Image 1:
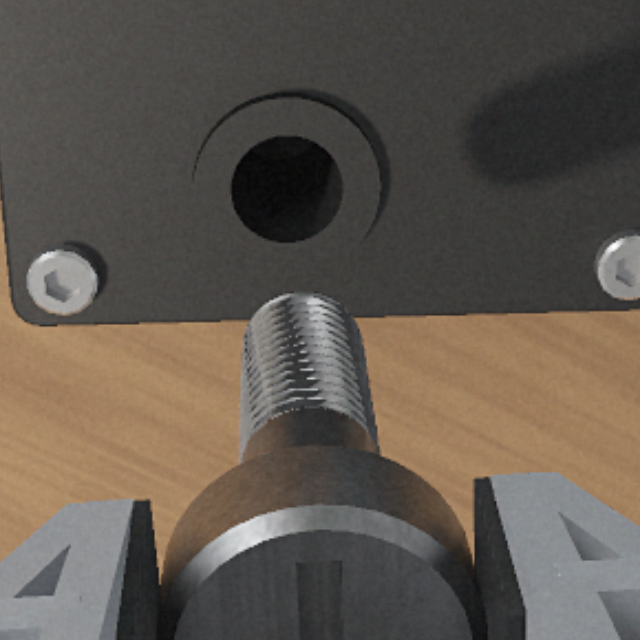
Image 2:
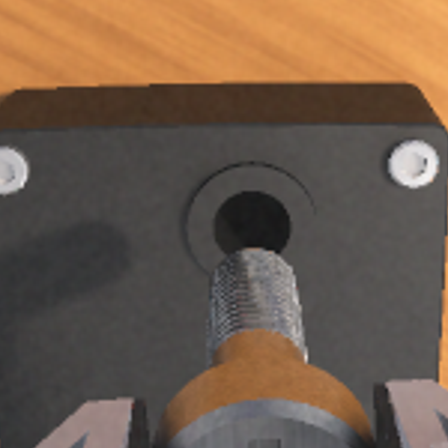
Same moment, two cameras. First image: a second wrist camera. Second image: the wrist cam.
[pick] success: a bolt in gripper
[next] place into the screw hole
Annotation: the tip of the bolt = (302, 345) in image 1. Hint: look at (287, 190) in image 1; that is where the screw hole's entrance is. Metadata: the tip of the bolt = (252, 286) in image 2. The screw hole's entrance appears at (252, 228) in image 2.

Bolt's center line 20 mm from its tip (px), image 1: (309, 457)
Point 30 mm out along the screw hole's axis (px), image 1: (301, 315)
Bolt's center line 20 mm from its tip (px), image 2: (257, 366)
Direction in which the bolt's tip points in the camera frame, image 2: [-0.02, -0.46, 0.89]
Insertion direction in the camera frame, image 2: [0.00, -0.43, 0.90]
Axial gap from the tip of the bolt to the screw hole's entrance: 29.3 mm
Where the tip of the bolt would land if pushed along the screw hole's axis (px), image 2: (251, 208)
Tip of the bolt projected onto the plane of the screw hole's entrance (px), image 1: (288, 218)
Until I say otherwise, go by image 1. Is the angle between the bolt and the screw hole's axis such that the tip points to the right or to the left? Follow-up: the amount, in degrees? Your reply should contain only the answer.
Right, 1°
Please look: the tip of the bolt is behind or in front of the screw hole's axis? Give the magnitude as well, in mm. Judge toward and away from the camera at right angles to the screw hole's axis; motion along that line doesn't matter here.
Behind, 2.9 mm
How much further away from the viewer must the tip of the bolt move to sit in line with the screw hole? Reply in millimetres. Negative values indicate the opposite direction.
-2.9
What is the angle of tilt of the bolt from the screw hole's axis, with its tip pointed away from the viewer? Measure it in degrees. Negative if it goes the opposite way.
2
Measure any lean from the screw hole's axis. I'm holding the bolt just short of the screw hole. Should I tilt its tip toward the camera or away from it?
Toward the camera.
